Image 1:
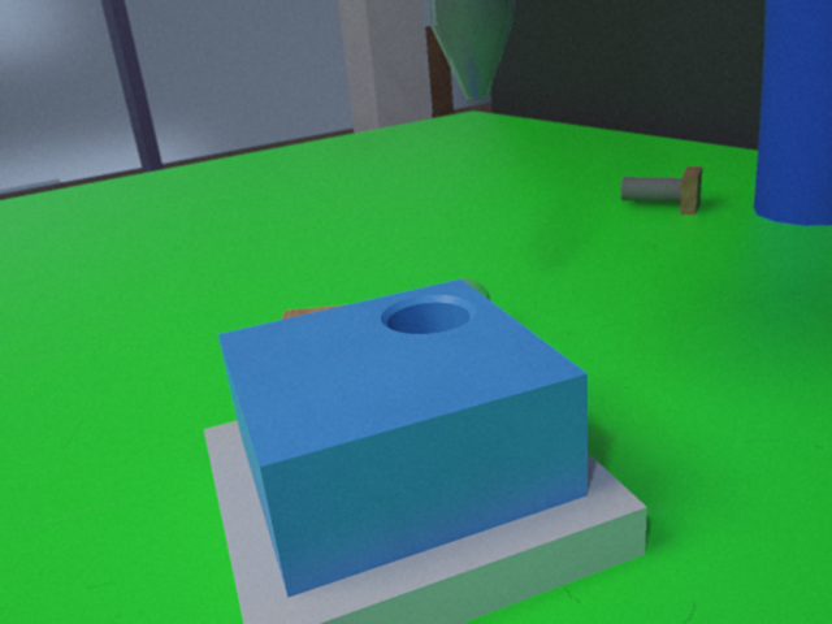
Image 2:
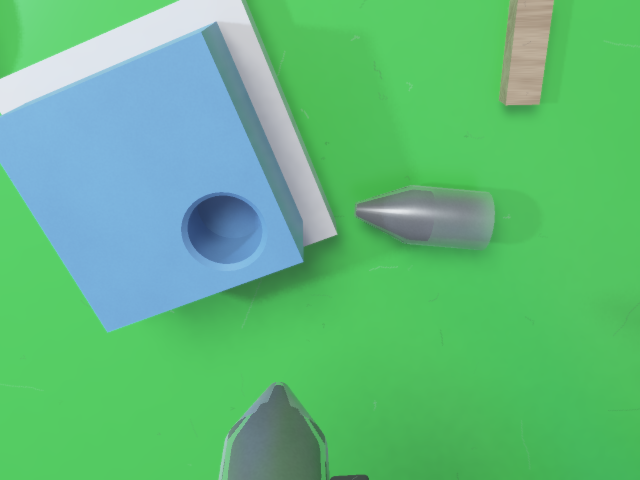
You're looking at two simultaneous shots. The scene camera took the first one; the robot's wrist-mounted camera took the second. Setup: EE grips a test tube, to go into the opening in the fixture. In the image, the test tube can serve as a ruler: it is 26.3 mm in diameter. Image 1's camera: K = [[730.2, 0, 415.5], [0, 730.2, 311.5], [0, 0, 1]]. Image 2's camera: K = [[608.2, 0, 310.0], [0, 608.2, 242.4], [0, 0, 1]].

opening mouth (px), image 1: [428, 313]
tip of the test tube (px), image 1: [477, 98]
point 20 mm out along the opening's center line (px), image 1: [422, 256]
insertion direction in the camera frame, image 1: [0.09, 0.91, 0.40]
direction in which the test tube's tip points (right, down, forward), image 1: [0.09, 0.91, 0.40]
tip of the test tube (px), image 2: [278, 391]
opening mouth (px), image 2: [224, 232]
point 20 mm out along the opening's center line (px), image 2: [217, 256]
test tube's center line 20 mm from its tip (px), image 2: [276, 440]
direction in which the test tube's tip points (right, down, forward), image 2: [-0.02, -0.42, 0.91]
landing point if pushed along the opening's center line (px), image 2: [284, 283]
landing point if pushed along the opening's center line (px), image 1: [487, 284]
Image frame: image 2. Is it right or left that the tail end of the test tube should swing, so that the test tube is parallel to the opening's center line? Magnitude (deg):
0°
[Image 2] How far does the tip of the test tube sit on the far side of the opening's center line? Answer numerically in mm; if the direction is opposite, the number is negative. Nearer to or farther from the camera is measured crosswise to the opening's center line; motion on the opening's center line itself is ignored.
+17.4
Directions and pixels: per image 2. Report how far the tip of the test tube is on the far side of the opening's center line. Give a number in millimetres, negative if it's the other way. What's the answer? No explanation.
+17.4
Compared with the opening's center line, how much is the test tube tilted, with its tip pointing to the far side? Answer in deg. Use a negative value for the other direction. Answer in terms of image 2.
0
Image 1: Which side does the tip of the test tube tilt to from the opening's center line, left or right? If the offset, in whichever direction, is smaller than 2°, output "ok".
ok
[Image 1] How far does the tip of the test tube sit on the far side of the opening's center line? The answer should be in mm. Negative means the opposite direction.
+21.9
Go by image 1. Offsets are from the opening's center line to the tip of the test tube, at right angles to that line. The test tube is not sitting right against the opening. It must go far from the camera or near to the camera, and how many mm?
Near to the camera, by 21.9 mm.
